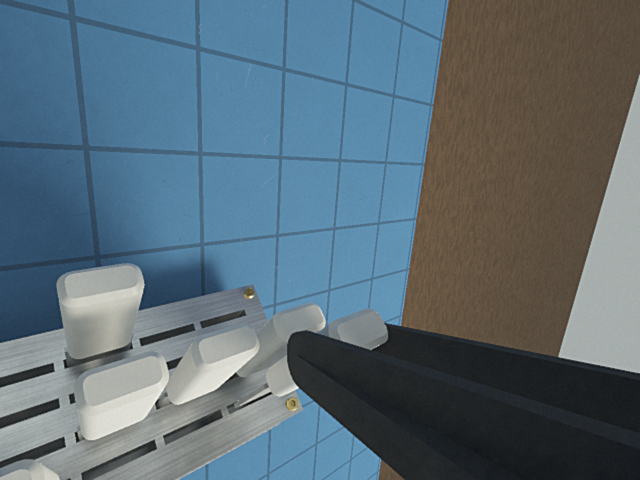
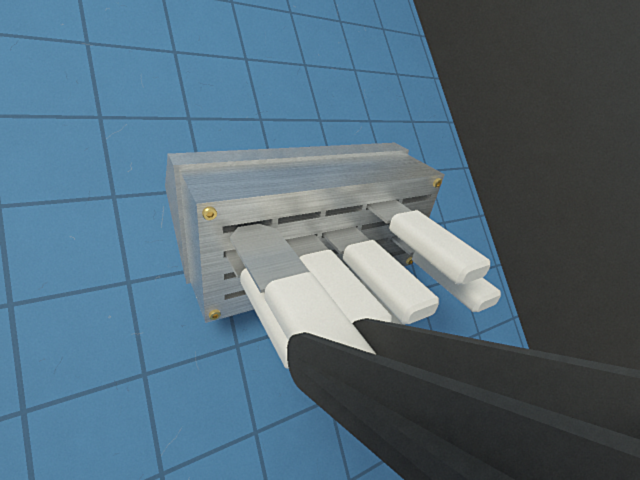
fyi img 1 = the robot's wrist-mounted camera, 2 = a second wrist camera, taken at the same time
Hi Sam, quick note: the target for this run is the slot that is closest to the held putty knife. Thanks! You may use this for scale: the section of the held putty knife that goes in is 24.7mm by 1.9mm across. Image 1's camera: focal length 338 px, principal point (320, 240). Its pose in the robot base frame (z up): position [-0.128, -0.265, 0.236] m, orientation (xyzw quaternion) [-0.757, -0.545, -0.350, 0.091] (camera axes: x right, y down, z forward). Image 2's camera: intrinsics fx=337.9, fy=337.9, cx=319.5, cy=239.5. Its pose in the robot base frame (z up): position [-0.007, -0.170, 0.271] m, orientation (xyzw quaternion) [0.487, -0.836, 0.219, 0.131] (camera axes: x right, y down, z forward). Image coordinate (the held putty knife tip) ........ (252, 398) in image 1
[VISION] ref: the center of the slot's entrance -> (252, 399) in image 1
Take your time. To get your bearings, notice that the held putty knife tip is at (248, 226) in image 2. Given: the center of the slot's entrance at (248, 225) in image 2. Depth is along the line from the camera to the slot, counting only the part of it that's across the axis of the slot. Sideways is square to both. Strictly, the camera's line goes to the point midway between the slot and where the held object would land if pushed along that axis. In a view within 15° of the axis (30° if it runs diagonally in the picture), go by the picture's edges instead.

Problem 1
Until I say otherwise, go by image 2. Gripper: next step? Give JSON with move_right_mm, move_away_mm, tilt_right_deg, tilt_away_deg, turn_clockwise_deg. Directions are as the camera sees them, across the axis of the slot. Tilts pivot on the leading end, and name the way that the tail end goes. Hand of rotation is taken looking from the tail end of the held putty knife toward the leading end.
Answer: {"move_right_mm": 0.0, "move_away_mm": -0.1, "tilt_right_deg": 0, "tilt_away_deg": 0, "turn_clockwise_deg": 0}
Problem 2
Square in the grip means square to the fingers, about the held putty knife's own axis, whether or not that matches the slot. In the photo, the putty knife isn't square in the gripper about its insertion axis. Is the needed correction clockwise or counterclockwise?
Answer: Clockwise
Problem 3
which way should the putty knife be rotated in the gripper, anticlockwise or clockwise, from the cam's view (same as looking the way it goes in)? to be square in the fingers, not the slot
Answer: clockwise
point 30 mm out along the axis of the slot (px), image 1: (273, 385)
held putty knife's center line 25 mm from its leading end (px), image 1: (269, 388)
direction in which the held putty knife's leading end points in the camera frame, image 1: [-0.47, 0.53, 0.70]
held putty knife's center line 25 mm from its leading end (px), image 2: (266, 253)
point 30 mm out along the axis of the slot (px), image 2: (270, 258)
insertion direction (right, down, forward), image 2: [-0.49, -0.53, 0.69]
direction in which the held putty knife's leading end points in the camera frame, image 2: [-0.49, -0.53, 0.69]
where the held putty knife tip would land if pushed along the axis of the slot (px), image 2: (248, 226)
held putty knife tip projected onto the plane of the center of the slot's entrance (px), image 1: (252, 398)
